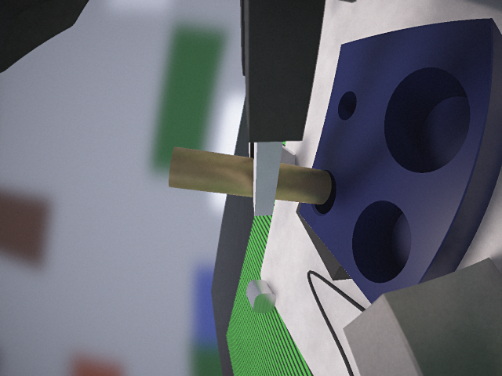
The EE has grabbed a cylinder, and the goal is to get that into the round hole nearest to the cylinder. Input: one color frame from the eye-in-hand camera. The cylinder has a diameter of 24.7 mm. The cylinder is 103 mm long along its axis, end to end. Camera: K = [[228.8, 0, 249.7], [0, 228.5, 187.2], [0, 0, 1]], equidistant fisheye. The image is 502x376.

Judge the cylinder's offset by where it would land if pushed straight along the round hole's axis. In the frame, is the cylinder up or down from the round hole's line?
It's up from the line in the frame.
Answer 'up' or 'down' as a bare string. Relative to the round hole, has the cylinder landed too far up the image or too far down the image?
up
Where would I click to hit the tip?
(321, 187)
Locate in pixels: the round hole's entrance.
(322, 192)
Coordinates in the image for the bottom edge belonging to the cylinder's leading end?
(319, 204)
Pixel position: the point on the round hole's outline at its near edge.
(334, 194)
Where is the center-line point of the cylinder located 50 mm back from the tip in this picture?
(255, 178)
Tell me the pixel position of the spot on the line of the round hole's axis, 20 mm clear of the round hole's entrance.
(297, 189)
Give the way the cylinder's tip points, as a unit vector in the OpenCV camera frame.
[0.96, 0.12, 0.26]
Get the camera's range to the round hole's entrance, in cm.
16.6 cm
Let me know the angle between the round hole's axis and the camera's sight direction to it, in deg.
56.9°
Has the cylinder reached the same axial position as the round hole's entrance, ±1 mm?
Yes
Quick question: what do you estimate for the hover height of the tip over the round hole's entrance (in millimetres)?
0.2 mm
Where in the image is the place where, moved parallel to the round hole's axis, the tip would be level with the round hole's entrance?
(321, 187)
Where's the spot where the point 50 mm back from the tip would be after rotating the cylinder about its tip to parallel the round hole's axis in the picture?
(255, 178)
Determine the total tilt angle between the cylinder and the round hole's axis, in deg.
0.0°
